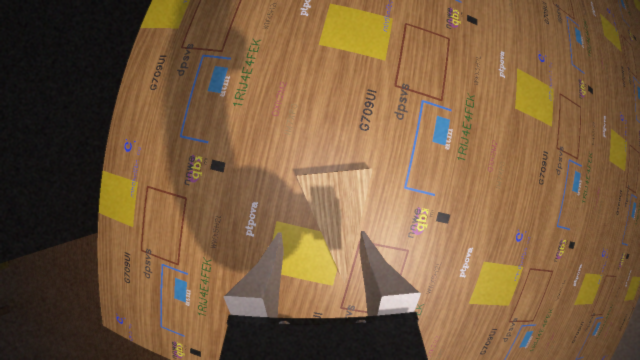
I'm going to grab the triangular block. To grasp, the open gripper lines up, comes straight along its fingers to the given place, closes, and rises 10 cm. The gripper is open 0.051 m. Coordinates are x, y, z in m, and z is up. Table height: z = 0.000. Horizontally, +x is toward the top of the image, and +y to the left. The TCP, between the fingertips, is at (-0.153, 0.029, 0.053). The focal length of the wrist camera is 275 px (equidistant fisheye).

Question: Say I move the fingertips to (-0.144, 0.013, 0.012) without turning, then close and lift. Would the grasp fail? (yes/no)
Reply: yes

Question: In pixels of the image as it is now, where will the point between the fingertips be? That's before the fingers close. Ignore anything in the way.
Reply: (340, 217)

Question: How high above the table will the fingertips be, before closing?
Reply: 0.012 m

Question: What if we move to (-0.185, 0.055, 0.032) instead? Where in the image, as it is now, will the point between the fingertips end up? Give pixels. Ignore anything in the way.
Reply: (287, 274)

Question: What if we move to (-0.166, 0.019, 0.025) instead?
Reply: (334, 248)
